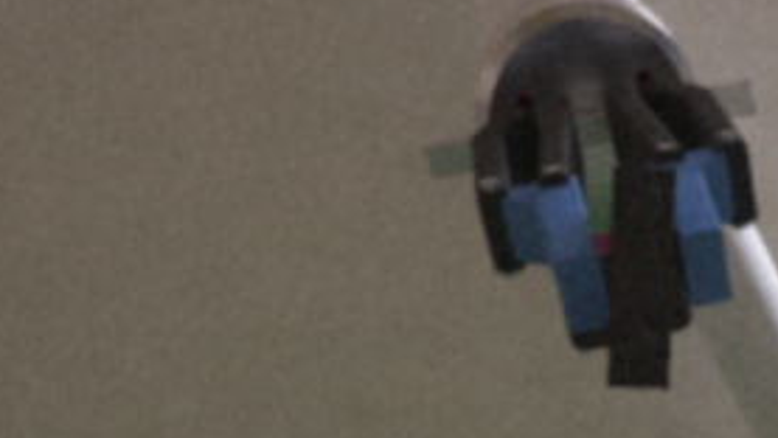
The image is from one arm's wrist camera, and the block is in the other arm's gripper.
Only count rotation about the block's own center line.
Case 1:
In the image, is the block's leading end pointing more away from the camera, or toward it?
Toward
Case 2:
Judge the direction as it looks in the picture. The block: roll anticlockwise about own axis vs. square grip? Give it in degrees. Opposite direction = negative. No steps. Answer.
-14
